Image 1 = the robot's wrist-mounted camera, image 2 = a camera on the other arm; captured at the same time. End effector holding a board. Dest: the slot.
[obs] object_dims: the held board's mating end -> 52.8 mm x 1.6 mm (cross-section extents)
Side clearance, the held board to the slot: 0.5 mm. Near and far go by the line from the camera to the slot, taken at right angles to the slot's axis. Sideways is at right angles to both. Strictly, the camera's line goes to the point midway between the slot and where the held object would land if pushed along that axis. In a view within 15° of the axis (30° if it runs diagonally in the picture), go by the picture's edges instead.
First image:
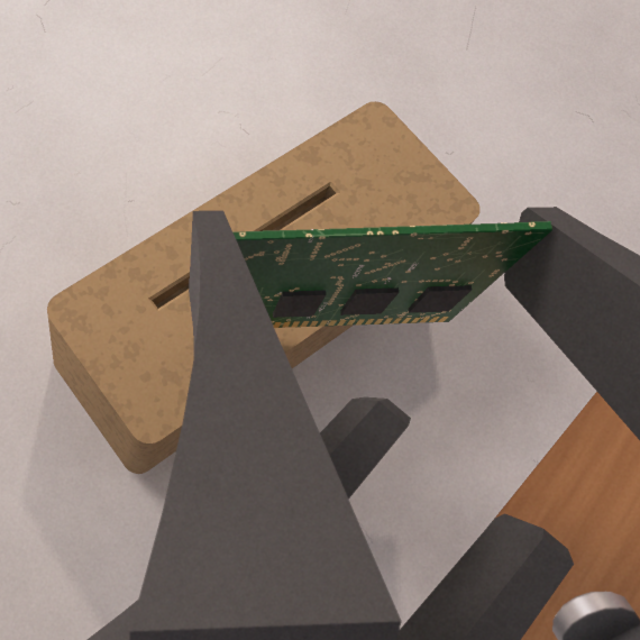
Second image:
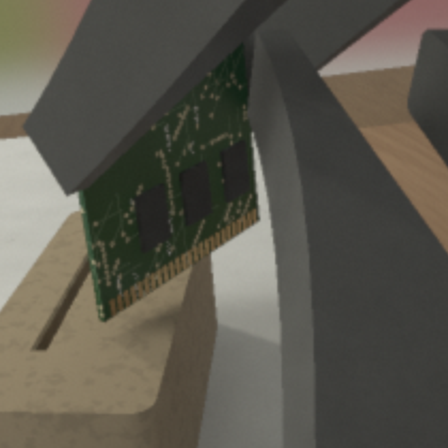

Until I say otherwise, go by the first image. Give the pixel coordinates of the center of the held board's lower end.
(327, 322)

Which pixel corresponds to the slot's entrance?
(247, 243)

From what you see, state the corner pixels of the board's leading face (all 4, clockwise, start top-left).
(210, 323), (444, 315), (445, 322), (210, 330)

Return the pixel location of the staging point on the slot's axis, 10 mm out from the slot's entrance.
(256, 223)

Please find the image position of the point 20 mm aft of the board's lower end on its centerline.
(350, 289)

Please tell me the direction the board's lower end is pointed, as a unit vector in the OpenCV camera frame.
[0.01, 0.33, 0.95]

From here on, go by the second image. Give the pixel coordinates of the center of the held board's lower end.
(187, 267)

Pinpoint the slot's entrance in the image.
(73, 289)

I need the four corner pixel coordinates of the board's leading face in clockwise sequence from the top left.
(101, 319), (253, 221), (258, 222), (107, 322)

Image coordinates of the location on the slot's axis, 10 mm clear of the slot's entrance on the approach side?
(67, 248)

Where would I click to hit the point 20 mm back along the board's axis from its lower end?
(176, 182)

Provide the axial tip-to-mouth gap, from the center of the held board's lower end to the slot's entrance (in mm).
4.7

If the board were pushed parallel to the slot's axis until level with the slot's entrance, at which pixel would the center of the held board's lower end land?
(189, 286)

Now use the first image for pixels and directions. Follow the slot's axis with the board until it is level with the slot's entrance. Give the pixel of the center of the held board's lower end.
(321, 330)

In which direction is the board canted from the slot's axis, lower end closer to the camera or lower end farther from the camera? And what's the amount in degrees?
3.7 deg farther

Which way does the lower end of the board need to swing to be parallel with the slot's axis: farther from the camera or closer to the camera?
closer

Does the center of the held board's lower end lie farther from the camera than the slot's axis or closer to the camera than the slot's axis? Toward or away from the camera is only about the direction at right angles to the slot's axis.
closer

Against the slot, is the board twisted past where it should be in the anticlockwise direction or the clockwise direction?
clockwise

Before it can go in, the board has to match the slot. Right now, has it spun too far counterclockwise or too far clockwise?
clockwise
